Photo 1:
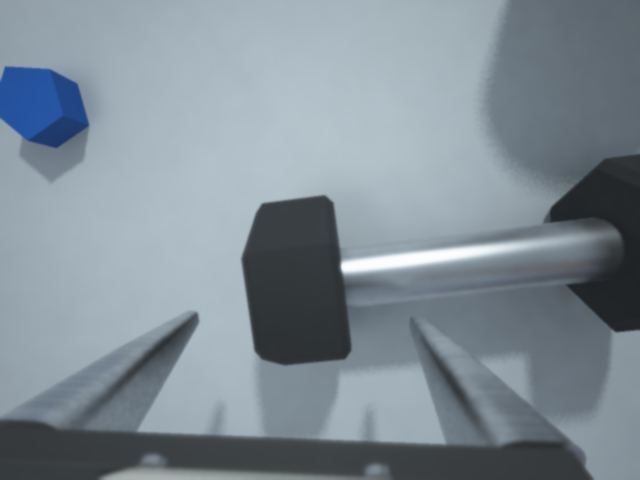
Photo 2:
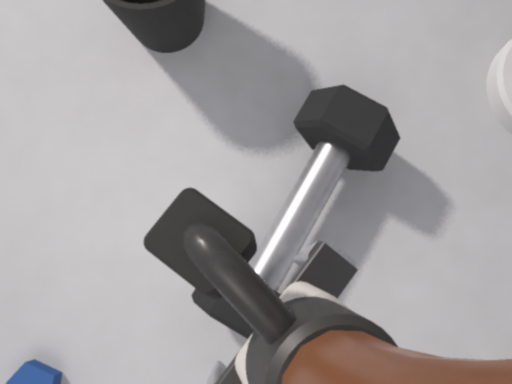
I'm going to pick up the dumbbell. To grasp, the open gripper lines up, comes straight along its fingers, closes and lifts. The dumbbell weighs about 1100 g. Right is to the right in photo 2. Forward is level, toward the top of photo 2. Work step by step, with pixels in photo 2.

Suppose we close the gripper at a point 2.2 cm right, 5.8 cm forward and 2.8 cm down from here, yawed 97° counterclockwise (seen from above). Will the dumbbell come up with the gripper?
Open fingertips: (247, 192) and (341, 247)
Their height above the table: 2.3 cm
Way in: clear.
The fingers overlap it by 2.0 cm from their tips.
Width at the pads: 2.3 cm
Once gripped, the pads press on it head-on.
Weight: about 1100 g
Center of mass: (298, 214)
The pads can hold that.
Answer: Yes.
